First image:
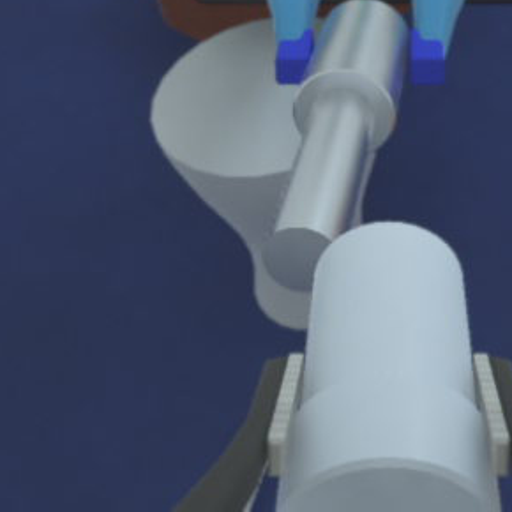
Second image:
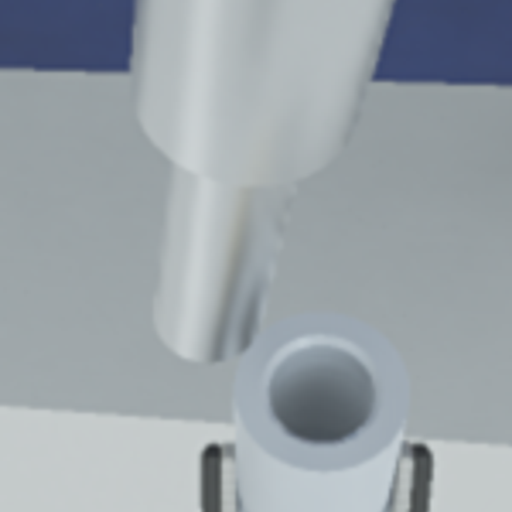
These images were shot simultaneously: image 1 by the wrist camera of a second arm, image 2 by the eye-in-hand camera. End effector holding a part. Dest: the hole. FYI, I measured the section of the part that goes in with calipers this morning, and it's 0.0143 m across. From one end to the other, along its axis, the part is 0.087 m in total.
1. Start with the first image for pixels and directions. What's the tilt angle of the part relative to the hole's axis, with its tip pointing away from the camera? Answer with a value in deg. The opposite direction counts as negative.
1

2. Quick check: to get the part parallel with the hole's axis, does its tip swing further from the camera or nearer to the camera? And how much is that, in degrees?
nearer, 1°

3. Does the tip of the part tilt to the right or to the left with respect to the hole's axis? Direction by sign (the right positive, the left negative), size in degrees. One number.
-6

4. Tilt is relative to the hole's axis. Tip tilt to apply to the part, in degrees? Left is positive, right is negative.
-6°

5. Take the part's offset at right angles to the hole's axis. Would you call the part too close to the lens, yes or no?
No

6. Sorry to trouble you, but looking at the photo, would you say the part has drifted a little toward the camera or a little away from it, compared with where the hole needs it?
away

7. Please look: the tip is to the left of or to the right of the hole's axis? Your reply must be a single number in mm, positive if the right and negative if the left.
-14.8

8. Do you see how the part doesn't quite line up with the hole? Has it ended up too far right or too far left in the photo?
It's ended up too far left.
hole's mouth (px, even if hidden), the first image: (388, 282)
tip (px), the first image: (301, 260)
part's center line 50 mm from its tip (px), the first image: (344, 111)
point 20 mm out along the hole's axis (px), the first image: (388, 206)
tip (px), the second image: (207, 313)
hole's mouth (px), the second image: (322, 389)
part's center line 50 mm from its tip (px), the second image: (248, 82)
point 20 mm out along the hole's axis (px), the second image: (329, 320)
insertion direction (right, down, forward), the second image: [0.01, 0.49, 0.87]
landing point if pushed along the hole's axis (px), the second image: (210, 354)
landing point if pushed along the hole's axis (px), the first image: (295, 309)
